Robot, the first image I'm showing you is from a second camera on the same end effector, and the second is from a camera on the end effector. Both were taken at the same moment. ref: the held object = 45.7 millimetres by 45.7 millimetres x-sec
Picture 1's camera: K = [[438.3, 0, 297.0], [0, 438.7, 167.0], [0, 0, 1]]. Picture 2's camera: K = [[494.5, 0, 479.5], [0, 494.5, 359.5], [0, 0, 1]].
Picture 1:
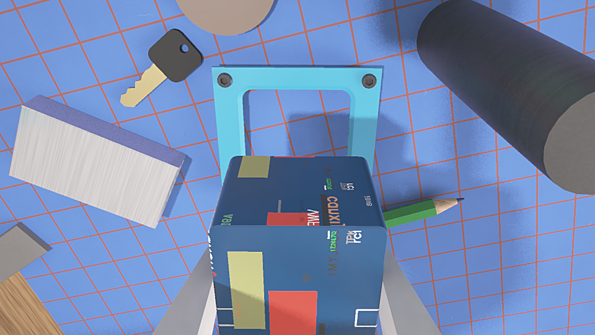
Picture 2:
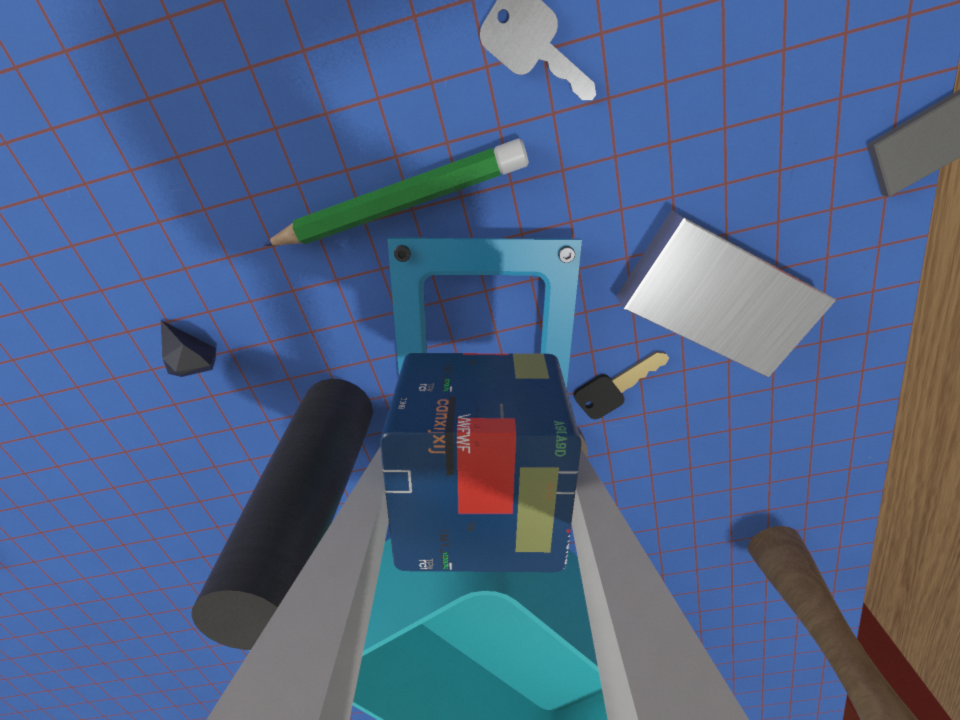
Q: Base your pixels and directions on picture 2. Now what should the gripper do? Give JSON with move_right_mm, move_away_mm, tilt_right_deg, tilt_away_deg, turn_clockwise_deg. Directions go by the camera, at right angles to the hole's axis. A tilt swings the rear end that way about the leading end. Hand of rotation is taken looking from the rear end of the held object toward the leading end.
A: {"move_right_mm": 1.2, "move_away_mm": -0.4, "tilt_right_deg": 0, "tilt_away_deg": 0, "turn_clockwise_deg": 0}
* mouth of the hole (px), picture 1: [296, 140]
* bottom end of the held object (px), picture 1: [298, 213]
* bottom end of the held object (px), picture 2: [480, 417]
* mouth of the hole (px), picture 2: [484, 332]
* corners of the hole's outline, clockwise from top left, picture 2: [422, 275], [546, 276], [539, 382], [428, 382]
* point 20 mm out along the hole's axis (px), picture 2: [484, 353]
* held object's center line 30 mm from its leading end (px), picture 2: [480, 483]
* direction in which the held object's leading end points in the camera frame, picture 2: [0.01, -0.47, 0.88]
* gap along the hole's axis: 62.1 mm
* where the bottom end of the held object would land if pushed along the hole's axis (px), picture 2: [481, 333]
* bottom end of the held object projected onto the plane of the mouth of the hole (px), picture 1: [298, 139]
